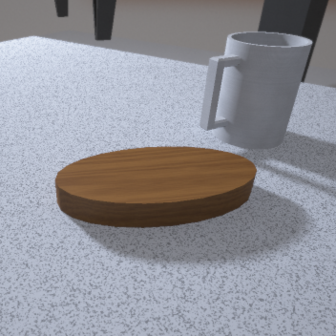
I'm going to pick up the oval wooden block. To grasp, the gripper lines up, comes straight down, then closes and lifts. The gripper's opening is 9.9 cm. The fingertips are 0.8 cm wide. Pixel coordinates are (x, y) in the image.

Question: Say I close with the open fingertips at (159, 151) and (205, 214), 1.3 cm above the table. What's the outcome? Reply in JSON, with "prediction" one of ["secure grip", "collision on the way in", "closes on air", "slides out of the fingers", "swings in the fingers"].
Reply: {"prediction": "secure grip"}
